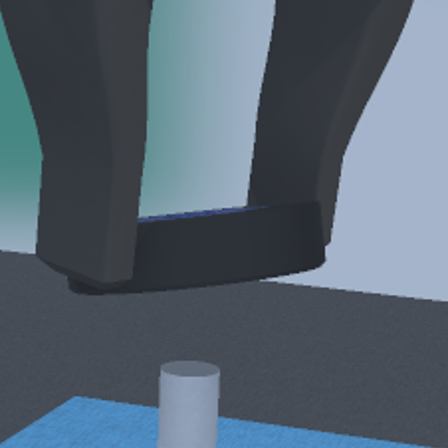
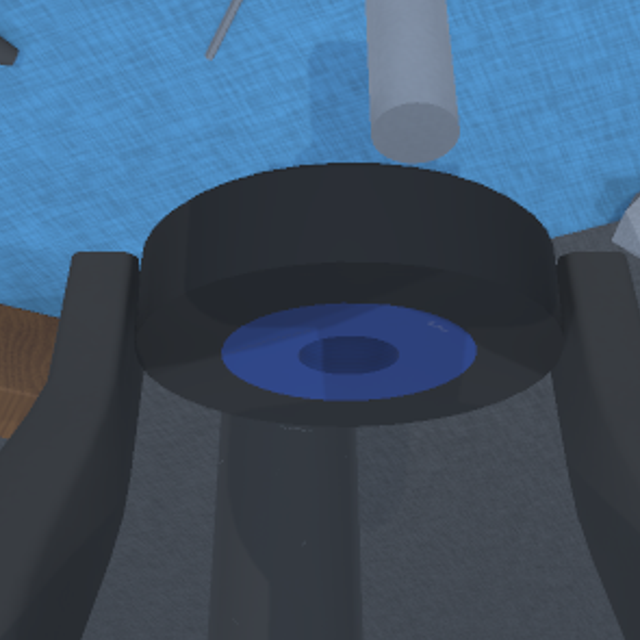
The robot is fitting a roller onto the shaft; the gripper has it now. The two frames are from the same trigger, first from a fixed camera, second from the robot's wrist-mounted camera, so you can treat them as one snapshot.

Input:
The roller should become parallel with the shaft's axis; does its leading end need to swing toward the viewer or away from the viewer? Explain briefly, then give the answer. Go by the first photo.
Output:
Leading end at (198, 278)
10 mm back along its center line: (191, 219)
If it were straight, that would be at (200, 220)
The difference has a component of 1.4 px away from the viewer
At about 0.99 px/mm, that's 1.4 / 0.99 = 1.4 mm
Its tail end leans asin(1.4 / 10) = 8° that way, so its leading end points toward the viewer
=> Away
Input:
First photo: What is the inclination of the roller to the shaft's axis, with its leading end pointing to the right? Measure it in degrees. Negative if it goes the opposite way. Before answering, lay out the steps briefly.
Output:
Leading end at (198, 278)
10 mm back along its center line: (191, 219)
If it were straight, that would be at (200, 220)
The difference has a component of 8.9 px to the left
At about 5.89 px/mm, that's 8.9 / 5.89 = 1.5 mm
Its tail end leans asin(1.5 / 10) = 9° that way, so its leading end points to the right
=> +9
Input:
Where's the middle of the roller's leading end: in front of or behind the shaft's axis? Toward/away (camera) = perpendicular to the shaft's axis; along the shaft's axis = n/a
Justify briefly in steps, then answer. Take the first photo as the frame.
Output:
The first photo: leading end at (198, 278), shaft at (190, 368)
The second photo: leading end at (347, 262), shaft at (415, 133)
Let g be the gap along the axis, d the offset away from the first photo's camera, and s the offset to the right in the first photo
s ≈ 0.8 mm
In the first photo it looks 15.6 mm out along the axis: 0.96 g + 0.27 d = 15.6
In the second photo it looks -8.4 mm across the axis (right is positive): -0.81 d - 0.59 s = -8.4
Solving: g = 13.5 mm, d = 9.8 mm
=> Behind
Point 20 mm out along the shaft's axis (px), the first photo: (194, 251)
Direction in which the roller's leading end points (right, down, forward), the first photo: [0.10, 0.98, 0.17]
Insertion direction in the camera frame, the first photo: [-0.05, 0.95, 0.29]
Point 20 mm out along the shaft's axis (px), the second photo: (425, 276)
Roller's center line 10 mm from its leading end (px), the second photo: (348, 348)
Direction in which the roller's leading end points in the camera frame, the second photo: [0.00, -0.85, 0.53]
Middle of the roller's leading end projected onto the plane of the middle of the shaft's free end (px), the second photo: (345, 169)
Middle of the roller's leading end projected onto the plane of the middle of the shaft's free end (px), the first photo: (195, 353)
